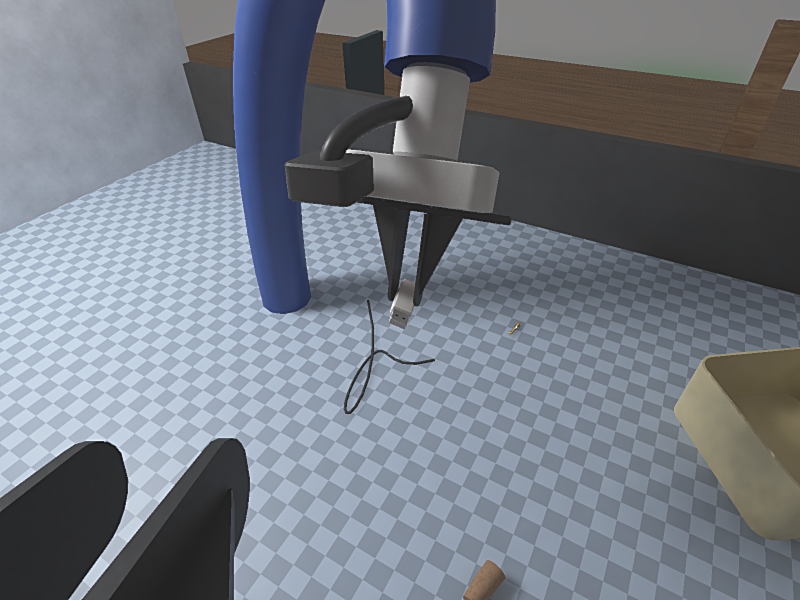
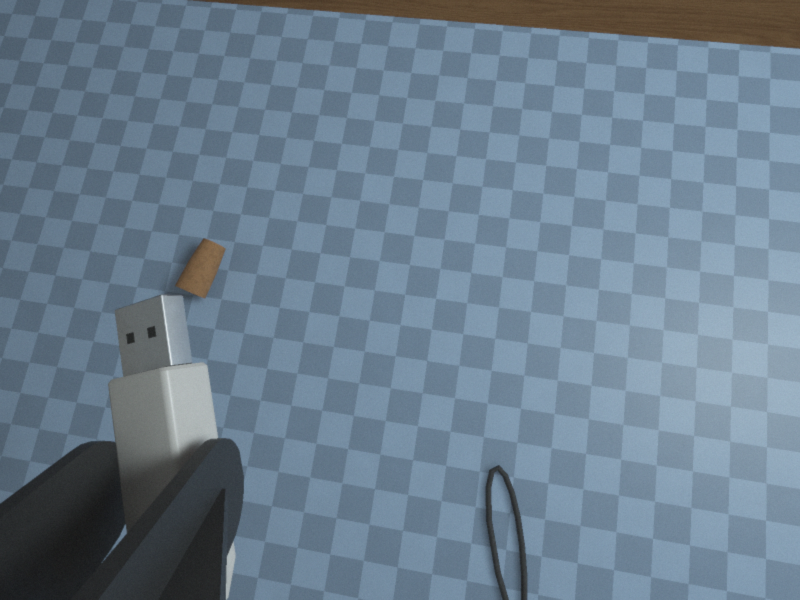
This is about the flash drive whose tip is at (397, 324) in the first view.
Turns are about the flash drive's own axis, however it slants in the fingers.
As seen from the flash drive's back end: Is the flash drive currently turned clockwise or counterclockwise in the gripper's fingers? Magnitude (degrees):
Counterclockwise, 22°
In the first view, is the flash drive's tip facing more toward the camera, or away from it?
Toward
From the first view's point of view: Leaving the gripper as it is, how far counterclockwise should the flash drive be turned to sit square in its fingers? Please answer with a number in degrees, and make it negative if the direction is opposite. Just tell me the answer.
22
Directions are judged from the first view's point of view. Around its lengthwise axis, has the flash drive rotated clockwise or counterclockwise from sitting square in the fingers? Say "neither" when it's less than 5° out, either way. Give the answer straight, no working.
Clockwise
